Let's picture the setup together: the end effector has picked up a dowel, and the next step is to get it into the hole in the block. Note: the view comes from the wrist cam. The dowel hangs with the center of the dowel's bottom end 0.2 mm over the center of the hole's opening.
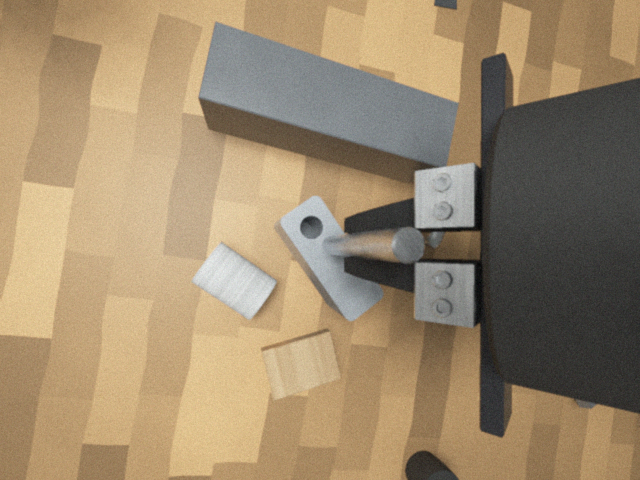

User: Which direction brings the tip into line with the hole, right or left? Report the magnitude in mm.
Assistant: Left, 9.8 mm

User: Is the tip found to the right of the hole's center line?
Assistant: Yes

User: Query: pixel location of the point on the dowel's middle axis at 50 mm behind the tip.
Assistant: (368,245)

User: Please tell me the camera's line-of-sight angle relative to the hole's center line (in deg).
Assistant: 12°

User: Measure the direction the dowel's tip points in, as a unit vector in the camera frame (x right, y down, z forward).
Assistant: [-0.20, 0.00, 0.98]

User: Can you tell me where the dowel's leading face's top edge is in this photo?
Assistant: (331,237)

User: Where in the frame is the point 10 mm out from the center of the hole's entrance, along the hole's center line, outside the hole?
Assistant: (315,226)

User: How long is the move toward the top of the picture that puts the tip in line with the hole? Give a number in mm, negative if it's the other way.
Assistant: 8.6

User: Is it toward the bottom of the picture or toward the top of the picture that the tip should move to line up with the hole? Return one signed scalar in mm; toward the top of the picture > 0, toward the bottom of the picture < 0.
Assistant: 8.6

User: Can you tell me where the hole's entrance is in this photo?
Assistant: (311,227)

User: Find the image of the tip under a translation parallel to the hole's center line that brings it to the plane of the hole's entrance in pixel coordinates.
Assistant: (330,245)

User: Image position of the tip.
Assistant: (331,245)

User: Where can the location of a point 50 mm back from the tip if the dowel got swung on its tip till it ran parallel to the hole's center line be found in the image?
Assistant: (368,245)
